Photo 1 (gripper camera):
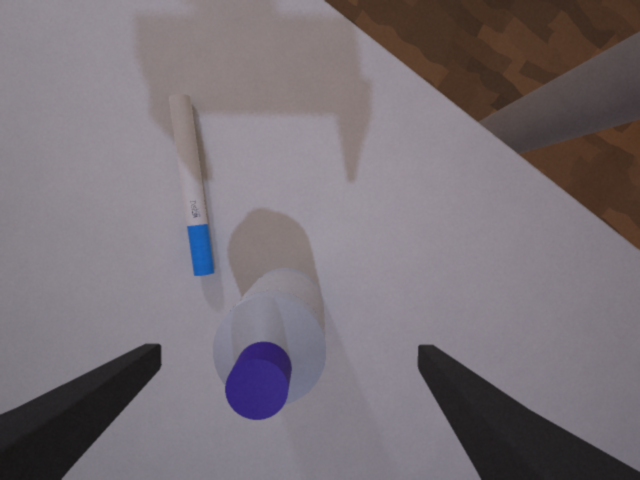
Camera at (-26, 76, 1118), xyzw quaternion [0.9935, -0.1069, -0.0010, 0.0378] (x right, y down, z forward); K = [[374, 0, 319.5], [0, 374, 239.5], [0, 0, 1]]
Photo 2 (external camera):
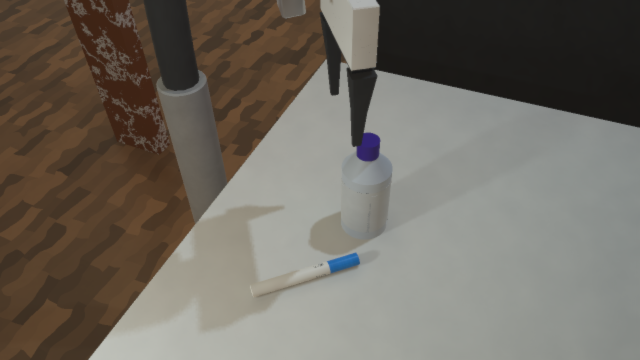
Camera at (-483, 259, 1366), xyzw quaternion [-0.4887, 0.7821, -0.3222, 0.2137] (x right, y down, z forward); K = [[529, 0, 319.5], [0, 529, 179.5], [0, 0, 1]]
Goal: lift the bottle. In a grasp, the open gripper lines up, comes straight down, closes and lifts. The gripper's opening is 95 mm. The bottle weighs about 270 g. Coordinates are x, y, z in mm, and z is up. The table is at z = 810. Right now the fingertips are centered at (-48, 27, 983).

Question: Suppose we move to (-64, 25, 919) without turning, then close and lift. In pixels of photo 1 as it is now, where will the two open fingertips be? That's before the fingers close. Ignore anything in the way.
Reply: (181, 319) and (357, 319)

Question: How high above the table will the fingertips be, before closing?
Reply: 109 mm

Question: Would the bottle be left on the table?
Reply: Yes.

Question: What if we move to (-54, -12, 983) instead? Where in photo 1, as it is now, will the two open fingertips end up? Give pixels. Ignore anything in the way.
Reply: (169, 457) and (420, 457)
